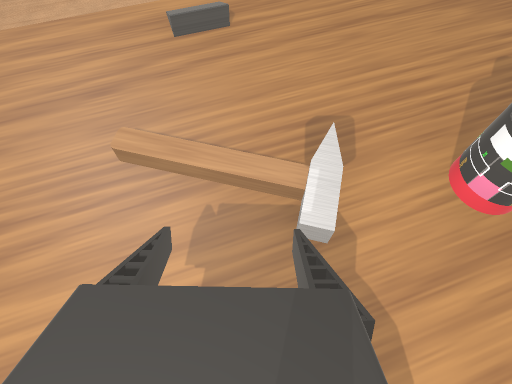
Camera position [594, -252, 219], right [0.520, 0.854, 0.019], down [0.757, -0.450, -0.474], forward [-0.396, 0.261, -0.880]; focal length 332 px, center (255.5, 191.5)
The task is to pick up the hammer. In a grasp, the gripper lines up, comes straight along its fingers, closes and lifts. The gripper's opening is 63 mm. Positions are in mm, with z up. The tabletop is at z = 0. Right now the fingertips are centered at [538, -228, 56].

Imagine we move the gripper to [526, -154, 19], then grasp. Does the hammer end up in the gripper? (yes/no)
yes
